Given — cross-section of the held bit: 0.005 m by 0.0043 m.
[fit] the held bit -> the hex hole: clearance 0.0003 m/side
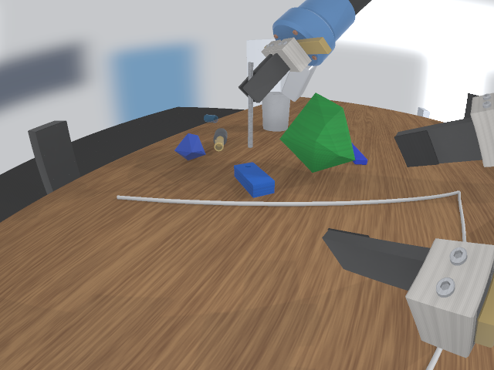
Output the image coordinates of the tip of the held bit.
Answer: (250, 147)
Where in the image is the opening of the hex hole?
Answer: (248, 166)
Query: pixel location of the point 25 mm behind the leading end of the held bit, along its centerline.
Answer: (250, 121)
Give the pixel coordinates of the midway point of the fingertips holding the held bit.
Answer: (248, 95)
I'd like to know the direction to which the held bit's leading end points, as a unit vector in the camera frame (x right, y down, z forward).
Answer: [0.00, 0.87, 0.49]
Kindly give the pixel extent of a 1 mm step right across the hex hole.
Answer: 1.0
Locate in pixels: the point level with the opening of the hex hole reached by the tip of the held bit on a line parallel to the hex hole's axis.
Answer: (250, 166)
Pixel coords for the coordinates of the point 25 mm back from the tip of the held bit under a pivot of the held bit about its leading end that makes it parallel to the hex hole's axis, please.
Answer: (250, 121)
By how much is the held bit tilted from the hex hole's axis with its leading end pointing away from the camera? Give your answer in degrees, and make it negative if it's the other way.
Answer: 1.4
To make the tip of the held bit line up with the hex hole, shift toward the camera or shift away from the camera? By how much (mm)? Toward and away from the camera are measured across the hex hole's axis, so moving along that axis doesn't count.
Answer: Hard to tell from this view: probably between 6 mm toward and 5 mm away. A closer look or another angle would help.
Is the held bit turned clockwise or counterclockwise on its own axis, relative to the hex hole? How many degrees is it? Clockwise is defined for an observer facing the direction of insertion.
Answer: Hard to tell from this view: somewhere between 5.0° clockwise and 84.0° counterclockwise. A closer look or another angle would help.
